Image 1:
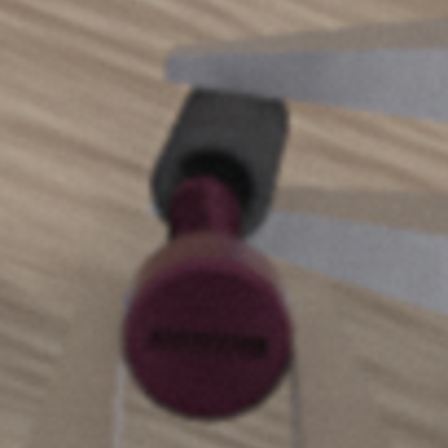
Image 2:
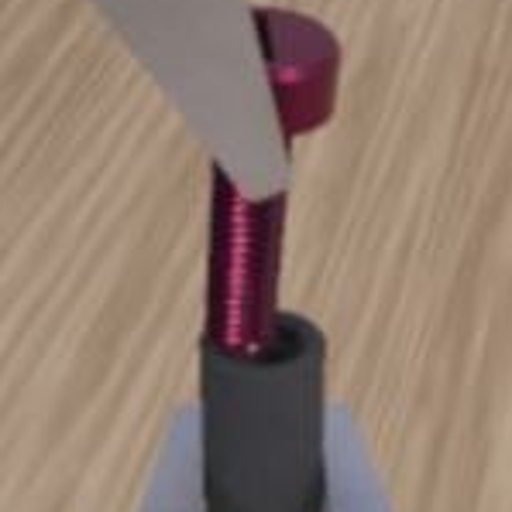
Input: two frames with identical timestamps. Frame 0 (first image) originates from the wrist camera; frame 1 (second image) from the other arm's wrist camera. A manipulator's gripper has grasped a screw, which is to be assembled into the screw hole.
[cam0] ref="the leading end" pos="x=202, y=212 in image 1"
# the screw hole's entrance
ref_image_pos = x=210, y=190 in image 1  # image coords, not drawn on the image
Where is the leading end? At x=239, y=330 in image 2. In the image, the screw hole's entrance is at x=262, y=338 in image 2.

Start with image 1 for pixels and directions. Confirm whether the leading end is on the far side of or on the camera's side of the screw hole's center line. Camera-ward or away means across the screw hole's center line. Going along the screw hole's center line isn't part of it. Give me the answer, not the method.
far side
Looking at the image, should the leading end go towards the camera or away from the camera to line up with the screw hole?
towards
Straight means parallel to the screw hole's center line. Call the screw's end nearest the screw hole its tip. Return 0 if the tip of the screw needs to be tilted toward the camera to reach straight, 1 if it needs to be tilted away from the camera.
0
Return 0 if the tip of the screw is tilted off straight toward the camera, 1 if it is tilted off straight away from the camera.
1
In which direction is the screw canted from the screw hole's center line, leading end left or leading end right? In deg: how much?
left, 7°
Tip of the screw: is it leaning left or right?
Left.
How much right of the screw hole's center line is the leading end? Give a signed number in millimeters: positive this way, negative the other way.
0.0
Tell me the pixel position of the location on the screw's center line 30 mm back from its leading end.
x=207, y=321
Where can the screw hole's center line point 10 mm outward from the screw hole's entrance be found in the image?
x=198, y=224
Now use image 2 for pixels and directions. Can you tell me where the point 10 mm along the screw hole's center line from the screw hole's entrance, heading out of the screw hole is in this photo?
x=261, y=256
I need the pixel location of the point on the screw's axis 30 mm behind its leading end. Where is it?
x=256, y=83
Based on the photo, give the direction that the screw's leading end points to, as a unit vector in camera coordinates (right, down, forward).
[-0.06, 0.83, 0.55]
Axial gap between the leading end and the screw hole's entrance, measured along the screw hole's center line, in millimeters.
0.7 mm
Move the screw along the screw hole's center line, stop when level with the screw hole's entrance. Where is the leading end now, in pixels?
x=239, y=335
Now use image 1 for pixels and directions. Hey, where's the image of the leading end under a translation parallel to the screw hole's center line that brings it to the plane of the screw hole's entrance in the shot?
x=203, y=210
